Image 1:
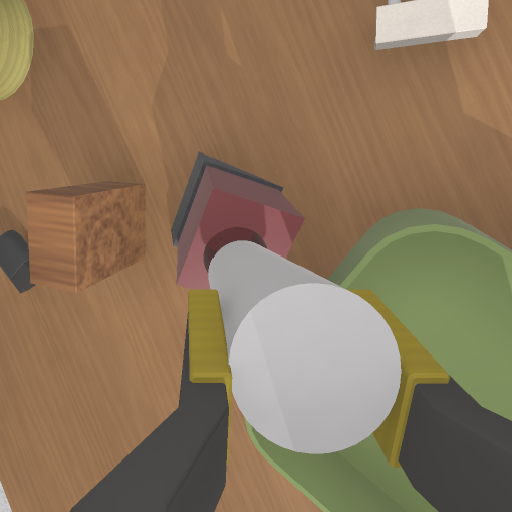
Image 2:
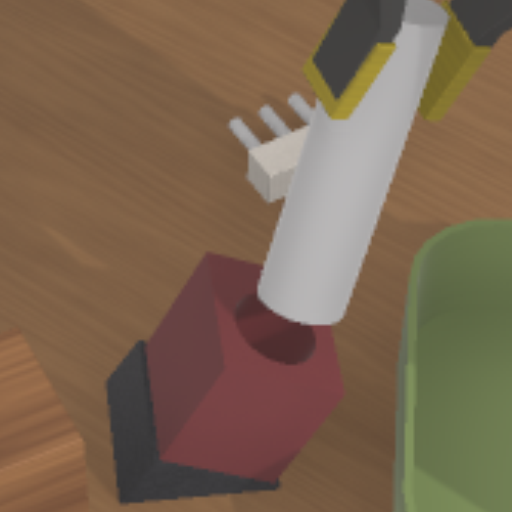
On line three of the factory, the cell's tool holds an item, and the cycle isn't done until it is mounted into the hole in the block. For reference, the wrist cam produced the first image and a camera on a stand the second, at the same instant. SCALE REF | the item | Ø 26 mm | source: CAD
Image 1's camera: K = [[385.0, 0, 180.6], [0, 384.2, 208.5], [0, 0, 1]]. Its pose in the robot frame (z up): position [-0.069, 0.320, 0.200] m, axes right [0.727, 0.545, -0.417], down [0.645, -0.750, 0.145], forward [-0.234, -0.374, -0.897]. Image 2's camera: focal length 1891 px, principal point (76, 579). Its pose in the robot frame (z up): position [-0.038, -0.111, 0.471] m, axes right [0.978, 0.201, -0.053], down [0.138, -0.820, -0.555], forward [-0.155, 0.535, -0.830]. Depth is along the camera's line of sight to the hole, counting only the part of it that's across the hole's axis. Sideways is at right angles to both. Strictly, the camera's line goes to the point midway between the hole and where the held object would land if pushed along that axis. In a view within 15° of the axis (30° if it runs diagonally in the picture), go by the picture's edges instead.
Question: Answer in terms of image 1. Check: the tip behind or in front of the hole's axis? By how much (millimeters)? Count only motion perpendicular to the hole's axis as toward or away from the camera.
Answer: Behind, 1 mm
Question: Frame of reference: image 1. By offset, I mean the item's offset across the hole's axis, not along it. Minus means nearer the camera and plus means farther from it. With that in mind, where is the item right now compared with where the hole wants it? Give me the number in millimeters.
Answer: +1 mm
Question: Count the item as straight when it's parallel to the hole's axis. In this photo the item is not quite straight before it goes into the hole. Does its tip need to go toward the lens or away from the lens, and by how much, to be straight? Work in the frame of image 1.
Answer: Toward the lens, 18°
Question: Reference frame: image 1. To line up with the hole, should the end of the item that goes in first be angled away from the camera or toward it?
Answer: toward
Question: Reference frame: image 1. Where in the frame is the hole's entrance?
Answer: (235, 257)
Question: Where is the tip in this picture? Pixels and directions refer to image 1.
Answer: (242, 274)
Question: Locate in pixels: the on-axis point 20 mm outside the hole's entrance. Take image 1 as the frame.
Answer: (243, 280)
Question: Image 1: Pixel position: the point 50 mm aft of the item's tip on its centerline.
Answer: (266, 305)
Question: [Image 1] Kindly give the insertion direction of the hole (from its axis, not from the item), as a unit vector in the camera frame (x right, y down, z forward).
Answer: [0.01, -0.31, 0.95]
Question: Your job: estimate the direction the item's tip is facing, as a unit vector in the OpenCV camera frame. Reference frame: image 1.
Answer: [0.04, 0.01, 1.00]
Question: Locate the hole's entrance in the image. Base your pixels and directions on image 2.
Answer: (275, 328)
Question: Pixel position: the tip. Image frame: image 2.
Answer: (300, 301)
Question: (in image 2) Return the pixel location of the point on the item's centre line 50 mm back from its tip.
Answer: (354, 142)
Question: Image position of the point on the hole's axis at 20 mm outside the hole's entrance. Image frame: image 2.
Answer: (308, 283)
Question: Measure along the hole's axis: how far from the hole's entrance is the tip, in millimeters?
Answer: 13 mm
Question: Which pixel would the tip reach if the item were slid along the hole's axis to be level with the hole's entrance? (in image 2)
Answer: (279, 330)
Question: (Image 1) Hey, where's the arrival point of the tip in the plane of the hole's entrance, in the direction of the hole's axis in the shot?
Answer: (237, 259)
